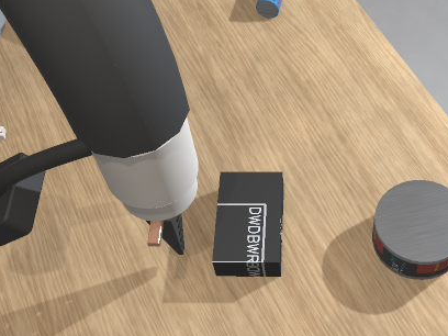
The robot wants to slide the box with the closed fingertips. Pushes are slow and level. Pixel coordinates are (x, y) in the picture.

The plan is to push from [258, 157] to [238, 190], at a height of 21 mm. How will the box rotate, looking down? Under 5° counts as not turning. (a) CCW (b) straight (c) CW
a
